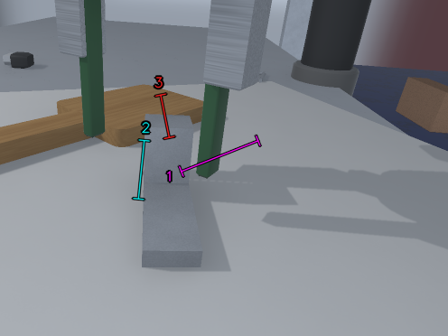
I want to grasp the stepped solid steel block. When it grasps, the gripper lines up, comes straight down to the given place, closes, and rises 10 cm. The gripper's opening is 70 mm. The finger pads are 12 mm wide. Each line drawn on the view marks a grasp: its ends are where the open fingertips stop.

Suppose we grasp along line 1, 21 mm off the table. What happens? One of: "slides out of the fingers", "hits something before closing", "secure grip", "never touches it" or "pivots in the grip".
slides out of the fingers
